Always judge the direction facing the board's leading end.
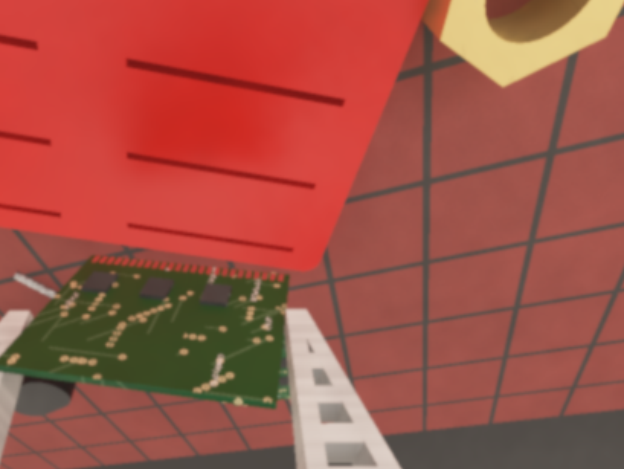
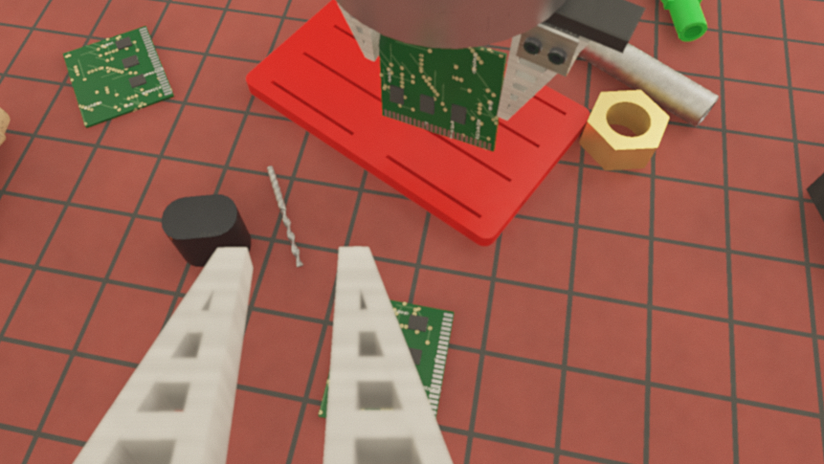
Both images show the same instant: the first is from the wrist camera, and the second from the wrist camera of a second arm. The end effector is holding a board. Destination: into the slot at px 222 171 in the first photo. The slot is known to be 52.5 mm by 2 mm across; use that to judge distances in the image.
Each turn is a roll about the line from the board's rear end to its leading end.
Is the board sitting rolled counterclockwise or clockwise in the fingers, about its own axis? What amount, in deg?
counterclockwise, 1 degree
